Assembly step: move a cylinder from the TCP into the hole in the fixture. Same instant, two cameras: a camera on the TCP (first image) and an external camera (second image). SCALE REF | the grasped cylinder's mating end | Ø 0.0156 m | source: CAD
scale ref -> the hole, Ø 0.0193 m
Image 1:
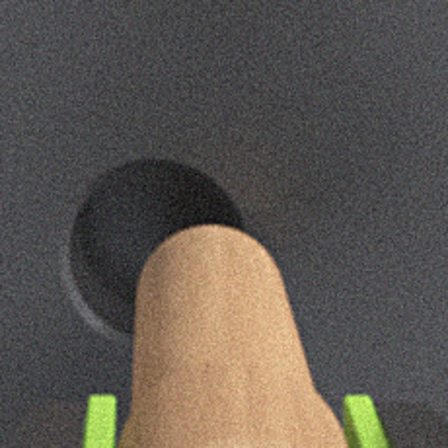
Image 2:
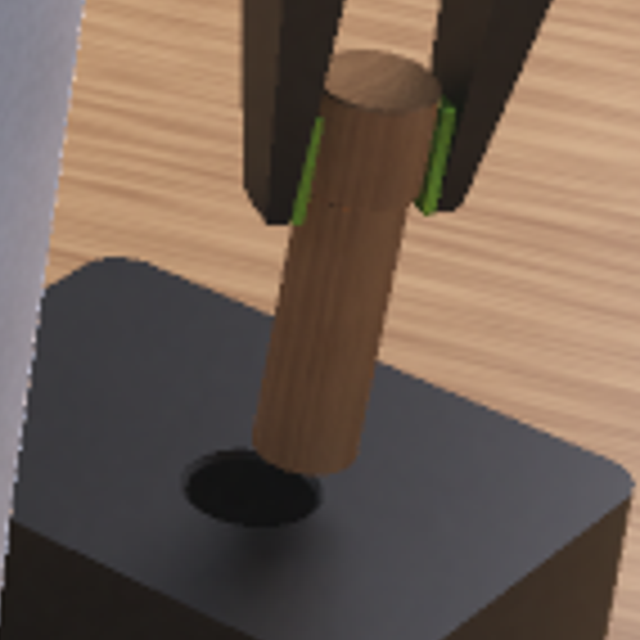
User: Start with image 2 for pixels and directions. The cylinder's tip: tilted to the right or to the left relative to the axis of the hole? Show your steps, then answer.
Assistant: Tip at (304, 444)
50 mm back along its center line: (362, 153)
If it were straight, that would be at (341, 145)
The difference has a component of 21.3 px to the right
At about 7.22 px/mm, that's 21.3 / 7.22 = 3.0 mm
Its back end leans asin(3.0 / 50) = 3° that way, so its tip points to the left
Answer: left

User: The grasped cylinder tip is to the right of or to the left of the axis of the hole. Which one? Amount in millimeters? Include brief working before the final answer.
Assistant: Tip at (304, 444), hole at (251, 487)
Gap along the axis ≈ 8.5 mm
Pushed straight in, it lands at (298, 493)
Its miss has a component of 47.3 px to the right
Scale that way ≈ 6.78 px/mm
Offset = 47.3 / 6.78 = 7.0 mm
Answer: 7.0 mm right

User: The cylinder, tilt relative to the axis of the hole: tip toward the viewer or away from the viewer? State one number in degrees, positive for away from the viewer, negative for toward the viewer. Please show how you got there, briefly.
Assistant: If it were straight, the cylinder would be seen about 58° from end-on
It's seen about 57° from end-on
Its back end leans 58 - 57 = 1° toward the viewer, so its tip points away from the viewer
Answer: 1

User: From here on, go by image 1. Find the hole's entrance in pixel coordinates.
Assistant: (153, 254)

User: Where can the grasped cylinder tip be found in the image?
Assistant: (210, 299)

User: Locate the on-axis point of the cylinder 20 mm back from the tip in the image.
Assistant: (218, 362)

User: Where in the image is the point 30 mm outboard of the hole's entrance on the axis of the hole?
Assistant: (139, 322)

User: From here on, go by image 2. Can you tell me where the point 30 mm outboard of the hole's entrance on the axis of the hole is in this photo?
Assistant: (271, 315)

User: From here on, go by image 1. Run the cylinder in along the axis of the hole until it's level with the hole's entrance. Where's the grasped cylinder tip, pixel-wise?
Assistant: (210, 281)

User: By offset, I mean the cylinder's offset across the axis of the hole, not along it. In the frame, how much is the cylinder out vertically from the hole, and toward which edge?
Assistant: 2.9 mm, toward the bottom edge

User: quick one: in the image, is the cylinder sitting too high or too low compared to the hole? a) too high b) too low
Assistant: b

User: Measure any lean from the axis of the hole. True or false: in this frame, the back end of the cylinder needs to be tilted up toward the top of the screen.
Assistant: True
